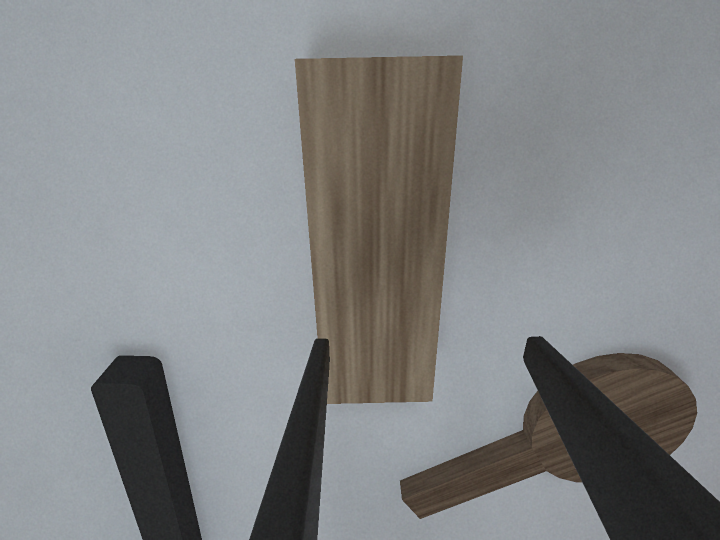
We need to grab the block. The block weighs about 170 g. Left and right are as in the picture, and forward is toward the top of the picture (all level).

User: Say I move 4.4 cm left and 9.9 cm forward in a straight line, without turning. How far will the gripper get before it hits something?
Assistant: All the way
